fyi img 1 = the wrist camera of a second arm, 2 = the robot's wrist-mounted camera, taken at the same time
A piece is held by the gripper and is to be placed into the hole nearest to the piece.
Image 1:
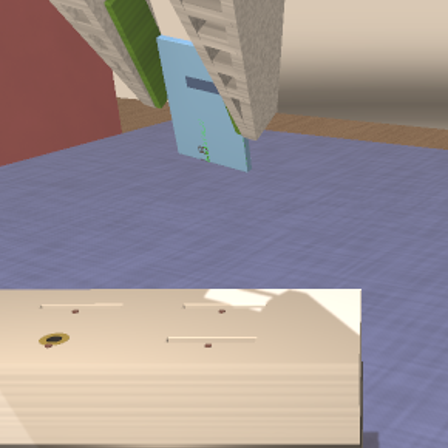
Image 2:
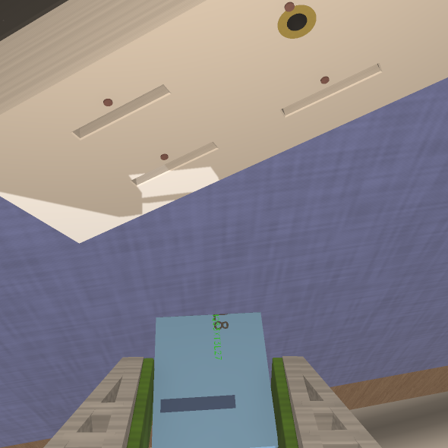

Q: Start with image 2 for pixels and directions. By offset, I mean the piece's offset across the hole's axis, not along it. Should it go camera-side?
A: Yes.
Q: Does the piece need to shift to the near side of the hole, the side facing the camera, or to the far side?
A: near
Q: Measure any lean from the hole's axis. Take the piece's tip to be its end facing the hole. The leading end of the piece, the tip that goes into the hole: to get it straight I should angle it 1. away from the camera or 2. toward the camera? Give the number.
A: 2
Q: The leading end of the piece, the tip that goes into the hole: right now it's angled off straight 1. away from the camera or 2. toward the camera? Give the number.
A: 1
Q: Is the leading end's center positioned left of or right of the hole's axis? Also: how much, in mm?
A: 2 mm right
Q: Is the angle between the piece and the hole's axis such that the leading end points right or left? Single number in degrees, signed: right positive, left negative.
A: +6
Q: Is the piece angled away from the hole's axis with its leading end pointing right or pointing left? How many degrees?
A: 6° right
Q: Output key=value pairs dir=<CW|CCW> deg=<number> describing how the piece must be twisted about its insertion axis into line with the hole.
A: dir=CCW deg=29
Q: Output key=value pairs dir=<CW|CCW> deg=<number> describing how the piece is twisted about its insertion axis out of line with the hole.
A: dir=CW deg=29
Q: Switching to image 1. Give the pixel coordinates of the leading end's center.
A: (214, 161)
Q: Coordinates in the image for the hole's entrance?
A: (224, 306)
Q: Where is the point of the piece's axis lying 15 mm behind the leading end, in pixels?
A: (206, 109)
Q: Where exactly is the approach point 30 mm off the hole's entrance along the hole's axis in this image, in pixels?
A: (214, 207)
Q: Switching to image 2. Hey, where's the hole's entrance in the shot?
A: (173, 165)
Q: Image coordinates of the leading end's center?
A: (208, 316)
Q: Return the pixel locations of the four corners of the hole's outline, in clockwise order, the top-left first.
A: (130, 181), (212, 142), (217, 148), (136, 186)
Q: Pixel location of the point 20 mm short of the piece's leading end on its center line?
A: (212, 395)
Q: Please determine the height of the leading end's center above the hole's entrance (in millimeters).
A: 41
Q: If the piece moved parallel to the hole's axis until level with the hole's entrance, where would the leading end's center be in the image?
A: (184, 176)
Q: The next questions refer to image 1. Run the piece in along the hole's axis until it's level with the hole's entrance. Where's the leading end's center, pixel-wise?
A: (228, 298)
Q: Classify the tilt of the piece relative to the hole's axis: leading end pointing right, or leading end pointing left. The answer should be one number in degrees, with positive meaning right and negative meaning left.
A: +3
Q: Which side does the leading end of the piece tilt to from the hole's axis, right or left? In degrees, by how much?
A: 3° right
